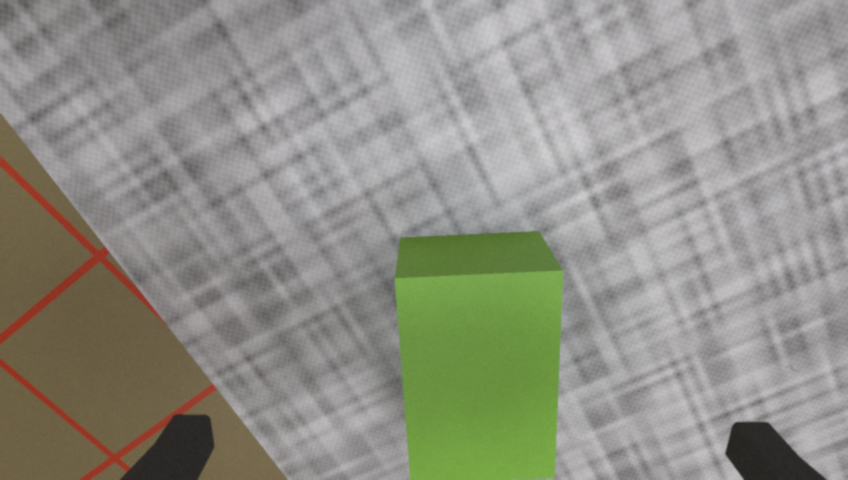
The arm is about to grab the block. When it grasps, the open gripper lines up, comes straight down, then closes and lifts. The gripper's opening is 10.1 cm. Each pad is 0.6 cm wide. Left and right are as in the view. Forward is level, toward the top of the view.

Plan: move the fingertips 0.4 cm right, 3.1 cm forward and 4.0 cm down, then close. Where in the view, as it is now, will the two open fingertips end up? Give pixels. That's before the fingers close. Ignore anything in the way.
[272, 220] and [680, 225]

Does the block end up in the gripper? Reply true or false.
false

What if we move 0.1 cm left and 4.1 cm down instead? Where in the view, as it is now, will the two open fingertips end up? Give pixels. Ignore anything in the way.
[266, 327] and [642, 332]

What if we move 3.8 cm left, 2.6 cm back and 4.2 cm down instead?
[146, 407] and [499, 411]

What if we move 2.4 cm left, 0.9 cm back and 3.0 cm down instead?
[167, 380] and [562, 385]
